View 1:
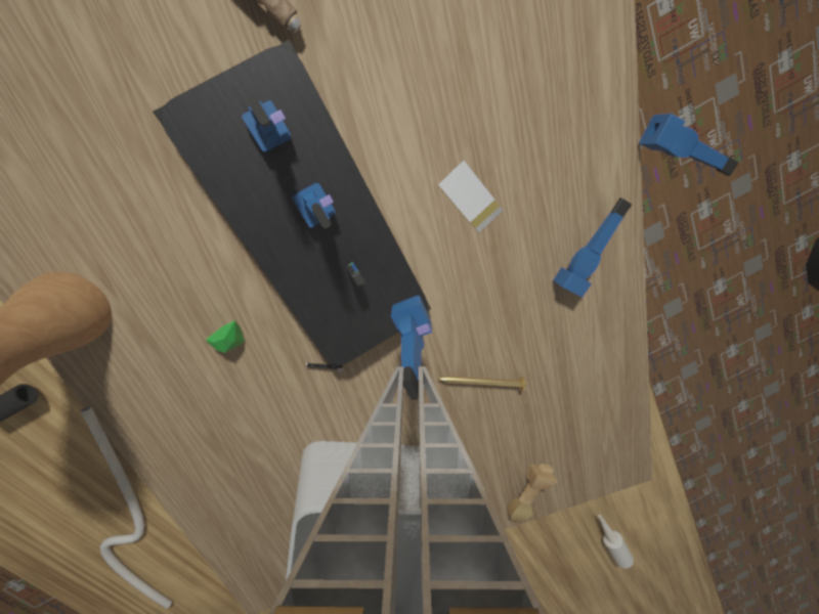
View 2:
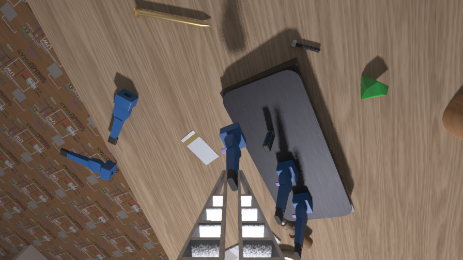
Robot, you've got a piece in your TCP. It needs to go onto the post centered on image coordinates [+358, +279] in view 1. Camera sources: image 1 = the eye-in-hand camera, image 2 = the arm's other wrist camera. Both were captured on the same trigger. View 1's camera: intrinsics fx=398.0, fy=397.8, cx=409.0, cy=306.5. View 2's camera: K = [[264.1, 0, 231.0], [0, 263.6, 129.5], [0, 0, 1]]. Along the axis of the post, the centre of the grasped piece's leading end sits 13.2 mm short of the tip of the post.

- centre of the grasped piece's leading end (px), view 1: (411, 314)
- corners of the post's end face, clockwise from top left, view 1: (352, 276), (359, 272), (365, 282), (358, 287)
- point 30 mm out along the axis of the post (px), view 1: (368, 294)
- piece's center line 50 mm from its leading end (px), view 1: (411, 363)
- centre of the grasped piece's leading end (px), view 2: (233, 134)
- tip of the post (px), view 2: (266, 148)
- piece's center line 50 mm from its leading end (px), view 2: (232, 167)
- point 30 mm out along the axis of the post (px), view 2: (259, 169)
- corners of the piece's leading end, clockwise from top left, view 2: (219, 128), (237, 121), (246, 139), (228, 146)
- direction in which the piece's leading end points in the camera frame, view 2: [0.01, -0.43, 0.90]
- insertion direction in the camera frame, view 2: [0.29, -0.50, 0.81]
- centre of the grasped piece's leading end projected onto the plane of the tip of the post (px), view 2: (237, 126)
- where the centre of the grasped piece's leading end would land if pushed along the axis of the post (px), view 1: (405, 306)
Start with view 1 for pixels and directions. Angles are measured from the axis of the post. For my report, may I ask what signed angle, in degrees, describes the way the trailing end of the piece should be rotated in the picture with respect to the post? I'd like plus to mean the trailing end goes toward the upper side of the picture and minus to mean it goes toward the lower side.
+6°
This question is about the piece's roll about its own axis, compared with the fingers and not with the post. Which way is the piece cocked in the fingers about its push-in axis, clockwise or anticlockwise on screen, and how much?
anticlockwise, 23°
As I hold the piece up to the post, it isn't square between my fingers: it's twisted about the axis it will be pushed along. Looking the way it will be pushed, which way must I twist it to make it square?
Clockwise
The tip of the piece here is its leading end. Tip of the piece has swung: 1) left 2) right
2
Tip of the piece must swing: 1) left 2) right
1
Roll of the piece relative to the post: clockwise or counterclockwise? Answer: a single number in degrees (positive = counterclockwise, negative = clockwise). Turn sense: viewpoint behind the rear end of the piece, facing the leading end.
-3
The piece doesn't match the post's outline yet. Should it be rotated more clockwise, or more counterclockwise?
It should be rotated more counterclockwise.
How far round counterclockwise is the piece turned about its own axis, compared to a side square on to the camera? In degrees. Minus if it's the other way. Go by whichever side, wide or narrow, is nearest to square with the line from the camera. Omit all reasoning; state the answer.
24
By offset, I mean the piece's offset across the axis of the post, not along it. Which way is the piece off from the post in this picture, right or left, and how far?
Right, 27.0 mm
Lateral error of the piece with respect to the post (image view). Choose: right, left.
Right
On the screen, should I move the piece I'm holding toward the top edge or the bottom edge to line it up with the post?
top
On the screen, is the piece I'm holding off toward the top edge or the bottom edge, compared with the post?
bottom
